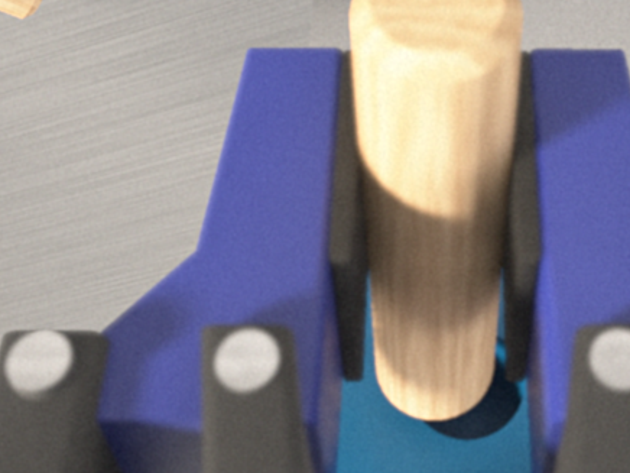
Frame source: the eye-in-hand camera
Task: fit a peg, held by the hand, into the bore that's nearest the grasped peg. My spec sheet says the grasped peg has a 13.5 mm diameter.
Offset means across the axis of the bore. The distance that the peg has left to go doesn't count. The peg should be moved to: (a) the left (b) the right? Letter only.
b
